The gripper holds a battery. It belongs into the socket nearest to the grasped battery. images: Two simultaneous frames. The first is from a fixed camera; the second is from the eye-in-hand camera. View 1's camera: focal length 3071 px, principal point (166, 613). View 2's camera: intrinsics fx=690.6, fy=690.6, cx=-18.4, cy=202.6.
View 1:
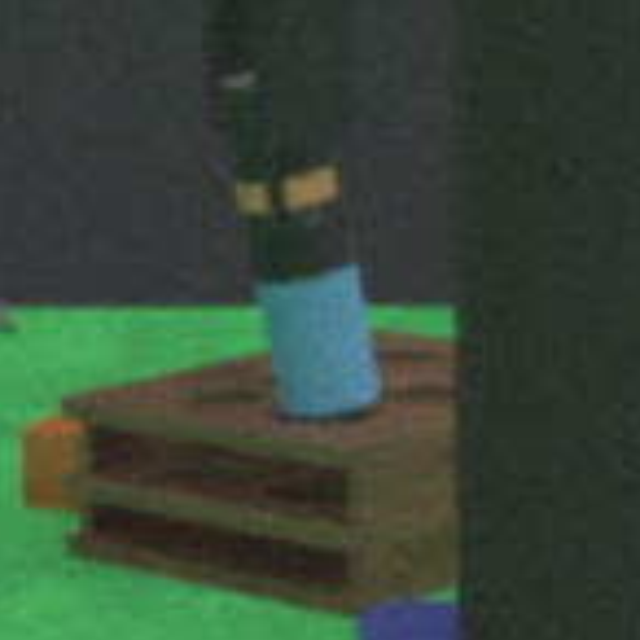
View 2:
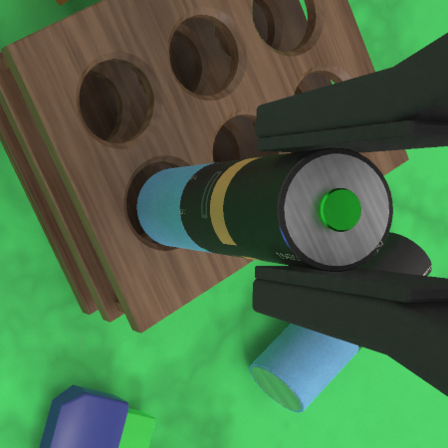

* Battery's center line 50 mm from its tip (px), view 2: (273, 208)
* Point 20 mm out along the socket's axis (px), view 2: (212, 203)
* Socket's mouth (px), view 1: (323, 411)
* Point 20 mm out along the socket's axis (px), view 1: (323, 317)
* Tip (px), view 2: (174, 207)
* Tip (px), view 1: (331, 402)

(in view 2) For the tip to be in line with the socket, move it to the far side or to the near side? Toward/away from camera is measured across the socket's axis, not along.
Near side
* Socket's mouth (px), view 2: (166, 203)
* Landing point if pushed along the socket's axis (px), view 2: (170, 207)
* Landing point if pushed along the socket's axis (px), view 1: (331, 411)

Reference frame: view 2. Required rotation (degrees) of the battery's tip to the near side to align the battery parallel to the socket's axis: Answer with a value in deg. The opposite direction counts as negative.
11

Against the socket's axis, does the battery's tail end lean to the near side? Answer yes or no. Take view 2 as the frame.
Yes
